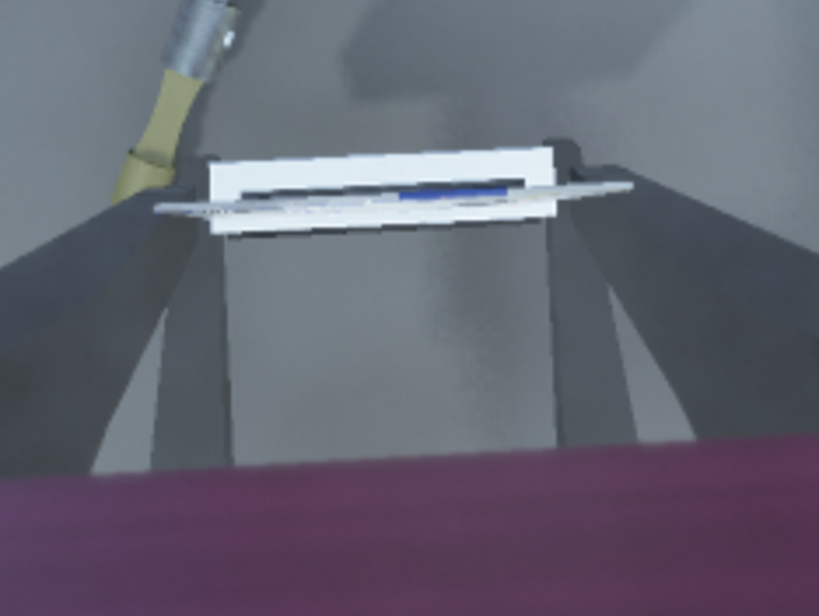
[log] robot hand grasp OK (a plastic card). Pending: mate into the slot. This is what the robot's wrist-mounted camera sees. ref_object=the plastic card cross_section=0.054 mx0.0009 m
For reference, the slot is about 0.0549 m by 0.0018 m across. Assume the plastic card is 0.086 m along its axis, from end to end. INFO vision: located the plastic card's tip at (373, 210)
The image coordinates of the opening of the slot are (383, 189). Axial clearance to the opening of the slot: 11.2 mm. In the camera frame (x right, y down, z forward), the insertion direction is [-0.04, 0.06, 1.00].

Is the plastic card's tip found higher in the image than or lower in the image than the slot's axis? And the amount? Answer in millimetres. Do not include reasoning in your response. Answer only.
Lower, 4 mm
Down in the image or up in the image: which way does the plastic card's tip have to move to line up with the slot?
Up
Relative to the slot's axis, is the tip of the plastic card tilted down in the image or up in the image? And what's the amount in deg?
0°
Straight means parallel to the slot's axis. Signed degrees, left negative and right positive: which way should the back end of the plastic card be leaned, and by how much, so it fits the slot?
-2°
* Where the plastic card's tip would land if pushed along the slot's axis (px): (374, 211)
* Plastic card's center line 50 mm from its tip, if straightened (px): (369, 203)
